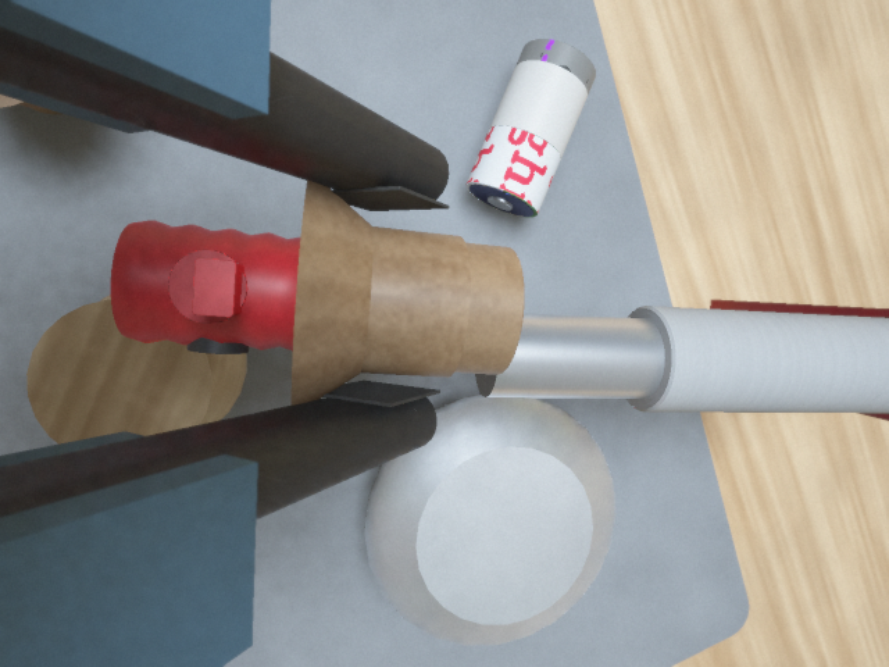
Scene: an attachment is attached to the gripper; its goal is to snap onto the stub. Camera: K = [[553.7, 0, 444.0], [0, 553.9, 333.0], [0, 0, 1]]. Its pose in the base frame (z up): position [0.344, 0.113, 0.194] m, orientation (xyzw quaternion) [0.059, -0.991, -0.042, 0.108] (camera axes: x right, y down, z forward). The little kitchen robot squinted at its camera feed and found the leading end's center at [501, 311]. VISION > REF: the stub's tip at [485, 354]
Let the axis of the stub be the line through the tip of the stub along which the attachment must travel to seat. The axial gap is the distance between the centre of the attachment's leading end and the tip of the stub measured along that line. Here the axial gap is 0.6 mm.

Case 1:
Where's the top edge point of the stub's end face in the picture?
[487, 311]

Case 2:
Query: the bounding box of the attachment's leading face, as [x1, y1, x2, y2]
[483, 247, 524, 374]

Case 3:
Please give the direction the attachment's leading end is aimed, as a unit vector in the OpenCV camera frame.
[0.97, 0.07, 0.22]

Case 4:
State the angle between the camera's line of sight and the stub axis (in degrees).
73°

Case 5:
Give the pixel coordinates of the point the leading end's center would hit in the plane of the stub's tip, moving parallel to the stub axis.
[504, 311]

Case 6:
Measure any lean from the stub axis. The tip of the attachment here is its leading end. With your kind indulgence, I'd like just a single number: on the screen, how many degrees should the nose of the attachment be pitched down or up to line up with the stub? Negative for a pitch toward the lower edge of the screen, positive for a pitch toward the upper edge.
+2°

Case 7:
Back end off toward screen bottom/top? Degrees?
Toward screen top, 2°

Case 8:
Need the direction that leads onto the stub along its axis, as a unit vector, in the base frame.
[-1.00, -0.07, 0.00]

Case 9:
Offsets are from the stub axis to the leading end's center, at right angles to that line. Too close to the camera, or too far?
Too close.

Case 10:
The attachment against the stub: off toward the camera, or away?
toward the camera

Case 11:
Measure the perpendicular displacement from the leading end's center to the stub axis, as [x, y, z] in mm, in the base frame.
[-0.8, 10.3, -11.5]

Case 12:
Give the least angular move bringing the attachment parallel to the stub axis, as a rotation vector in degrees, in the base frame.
[0, 0, 2]

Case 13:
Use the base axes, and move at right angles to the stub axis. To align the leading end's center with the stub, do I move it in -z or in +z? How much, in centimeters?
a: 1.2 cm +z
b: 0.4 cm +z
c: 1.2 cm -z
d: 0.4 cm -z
c

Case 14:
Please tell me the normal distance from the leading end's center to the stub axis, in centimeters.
1.5 cm
